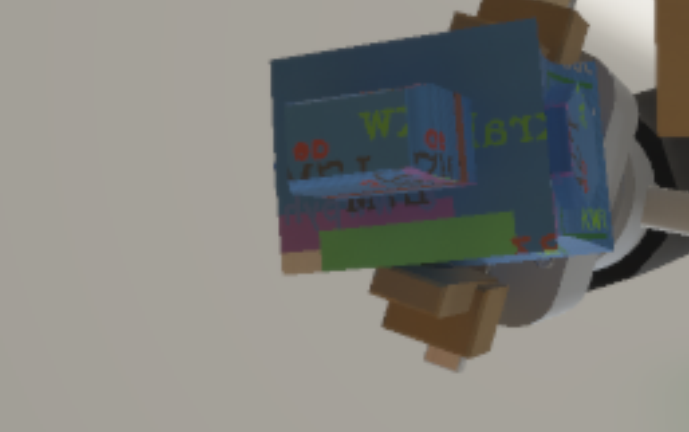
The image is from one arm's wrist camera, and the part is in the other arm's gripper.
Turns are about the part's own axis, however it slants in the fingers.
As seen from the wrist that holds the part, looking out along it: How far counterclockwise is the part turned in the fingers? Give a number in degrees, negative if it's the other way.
-23
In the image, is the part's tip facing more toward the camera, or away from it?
Toward
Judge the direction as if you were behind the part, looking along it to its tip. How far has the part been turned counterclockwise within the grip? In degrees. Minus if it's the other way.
-23
